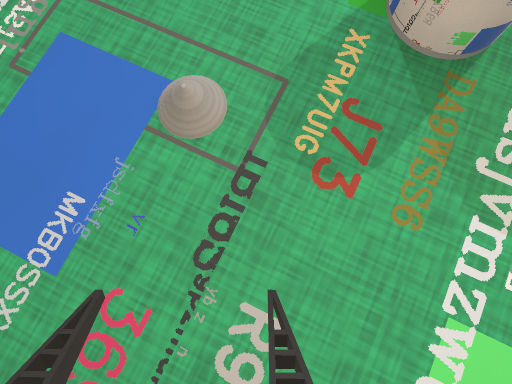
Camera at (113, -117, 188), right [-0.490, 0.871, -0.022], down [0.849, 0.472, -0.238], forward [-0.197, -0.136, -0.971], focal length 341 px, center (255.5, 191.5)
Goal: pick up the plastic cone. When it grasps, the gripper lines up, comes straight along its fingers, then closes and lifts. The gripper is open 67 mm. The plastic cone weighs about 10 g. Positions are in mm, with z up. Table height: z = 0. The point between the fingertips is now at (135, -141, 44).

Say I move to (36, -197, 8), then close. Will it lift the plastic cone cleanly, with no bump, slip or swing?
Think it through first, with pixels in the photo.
Open fingertips: (151, 89) and (264, 88)
Their height above the table: 8 mm
Way in: clear.
The fingers overlap it by 16 mm from their tips.
They meet a corner or a slope.
That's too steep for friction to hold.
Answer: No
